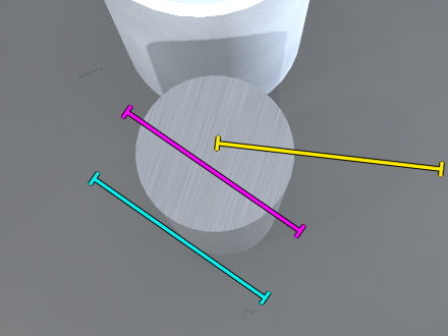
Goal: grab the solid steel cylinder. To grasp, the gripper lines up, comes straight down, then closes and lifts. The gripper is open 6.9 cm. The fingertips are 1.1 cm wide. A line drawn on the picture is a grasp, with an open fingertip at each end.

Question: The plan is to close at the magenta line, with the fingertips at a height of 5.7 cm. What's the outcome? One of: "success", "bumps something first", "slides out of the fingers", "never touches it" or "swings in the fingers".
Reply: success
